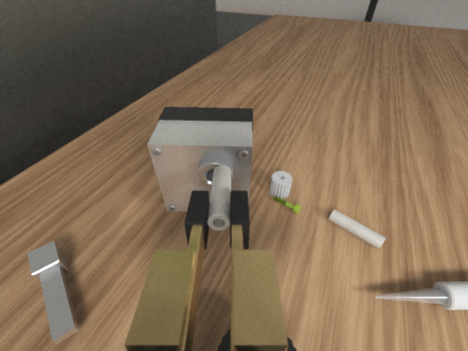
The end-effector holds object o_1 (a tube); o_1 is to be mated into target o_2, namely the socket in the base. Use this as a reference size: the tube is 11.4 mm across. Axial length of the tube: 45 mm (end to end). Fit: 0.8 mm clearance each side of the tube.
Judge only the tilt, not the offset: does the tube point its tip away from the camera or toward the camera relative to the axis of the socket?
Away
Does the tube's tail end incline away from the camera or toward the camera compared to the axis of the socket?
Toward
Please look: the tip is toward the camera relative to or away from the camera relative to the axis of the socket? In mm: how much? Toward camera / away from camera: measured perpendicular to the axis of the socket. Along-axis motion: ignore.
8 mm toward
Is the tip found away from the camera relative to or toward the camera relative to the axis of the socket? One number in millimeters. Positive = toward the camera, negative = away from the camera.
8
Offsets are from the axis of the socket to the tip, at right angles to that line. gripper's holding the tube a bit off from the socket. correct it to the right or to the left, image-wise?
to the left
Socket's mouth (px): (214, 177)
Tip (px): (222, 172)
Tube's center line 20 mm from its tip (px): (221, 191)
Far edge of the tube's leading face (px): (221, 179)
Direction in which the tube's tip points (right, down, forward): [0.00, -0.56, 0.83]
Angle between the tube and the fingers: 0 degrees
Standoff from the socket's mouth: 3 mm
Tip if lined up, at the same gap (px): (214, 180)
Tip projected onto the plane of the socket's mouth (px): (222, 169)
